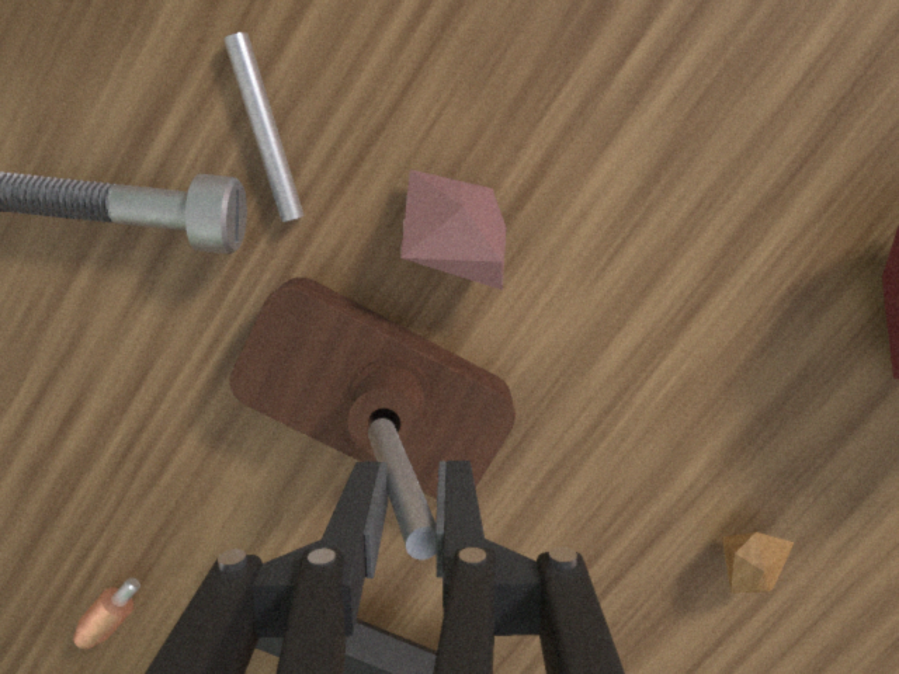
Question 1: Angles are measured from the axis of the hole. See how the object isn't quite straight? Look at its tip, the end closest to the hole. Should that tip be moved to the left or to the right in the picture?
Right

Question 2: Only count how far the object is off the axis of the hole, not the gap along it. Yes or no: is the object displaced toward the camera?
Yes

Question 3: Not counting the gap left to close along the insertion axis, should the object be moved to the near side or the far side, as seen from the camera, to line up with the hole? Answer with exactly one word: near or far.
far
